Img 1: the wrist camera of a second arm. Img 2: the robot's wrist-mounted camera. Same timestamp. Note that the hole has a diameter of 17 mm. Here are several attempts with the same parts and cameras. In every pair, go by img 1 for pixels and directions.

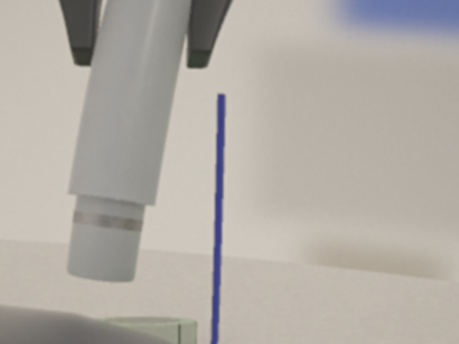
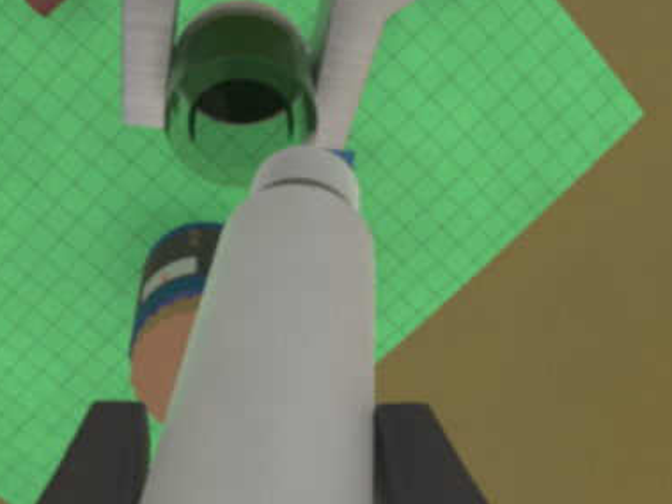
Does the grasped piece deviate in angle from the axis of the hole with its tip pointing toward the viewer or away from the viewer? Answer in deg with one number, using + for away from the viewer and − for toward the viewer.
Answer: 8

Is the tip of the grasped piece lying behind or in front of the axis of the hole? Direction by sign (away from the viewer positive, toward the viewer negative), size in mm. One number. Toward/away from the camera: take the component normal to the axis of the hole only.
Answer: 6.3
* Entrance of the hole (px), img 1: [142, 320]

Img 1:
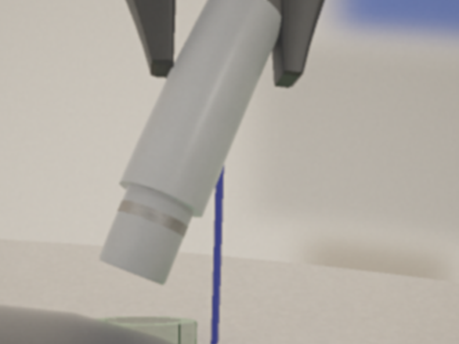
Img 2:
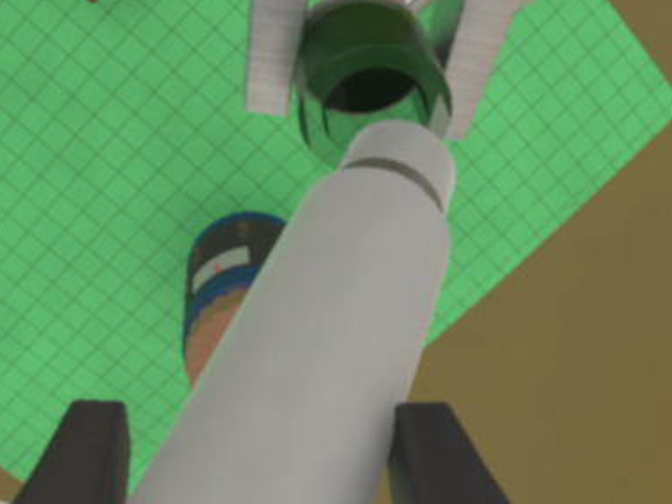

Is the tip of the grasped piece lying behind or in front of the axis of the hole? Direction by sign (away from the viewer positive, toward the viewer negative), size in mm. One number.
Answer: 2.5
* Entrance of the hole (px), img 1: [142, 320]

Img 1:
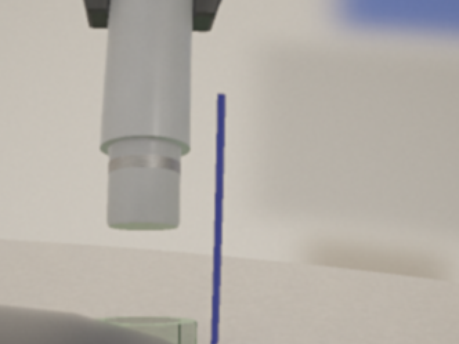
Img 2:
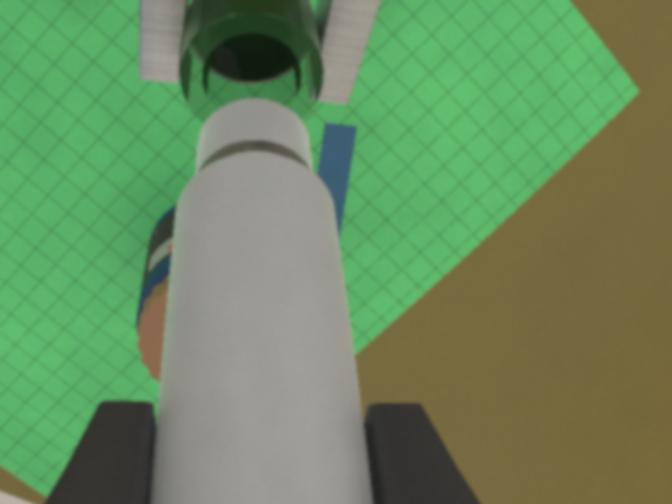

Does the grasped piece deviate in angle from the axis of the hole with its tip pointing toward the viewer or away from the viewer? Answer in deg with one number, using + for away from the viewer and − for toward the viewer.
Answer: 0

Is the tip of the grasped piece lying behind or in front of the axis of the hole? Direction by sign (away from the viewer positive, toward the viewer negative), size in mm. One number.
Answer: 0.0
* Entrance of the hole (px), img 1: [142, 320]

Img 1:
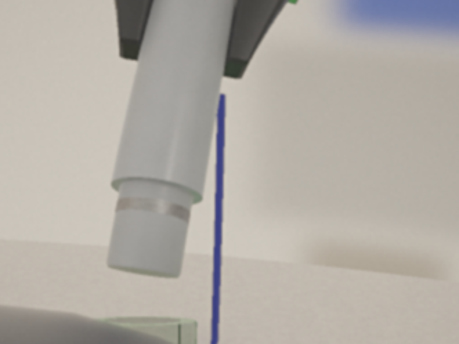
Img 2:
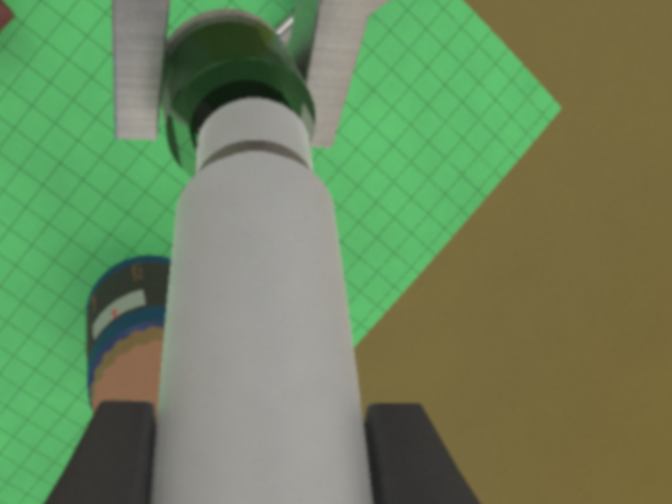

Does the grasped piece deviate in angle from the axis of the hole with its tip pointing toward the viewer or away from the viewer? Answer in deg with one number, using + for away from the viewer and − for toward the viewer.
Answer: -4

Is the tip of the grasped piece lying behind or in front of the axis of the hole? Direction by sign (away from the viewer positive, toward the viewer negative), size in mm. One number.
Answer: -2.8
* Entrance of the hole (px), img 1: [142, 320]

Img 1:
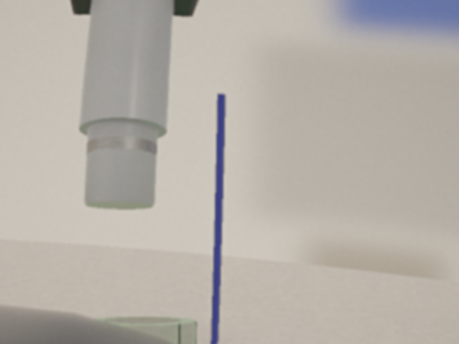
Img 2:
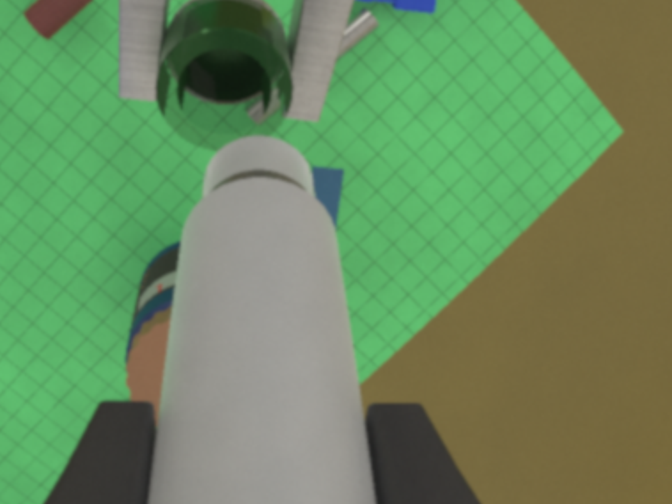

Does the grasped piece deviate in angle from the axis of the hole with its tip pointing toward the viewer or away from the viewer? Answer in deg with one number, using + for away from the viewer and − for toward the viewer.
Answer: 3

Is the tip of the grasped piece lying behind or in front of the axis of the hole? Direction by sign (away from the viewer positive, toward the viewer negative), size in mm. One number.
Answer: 3.1
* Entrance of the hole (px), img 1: [142, 320]
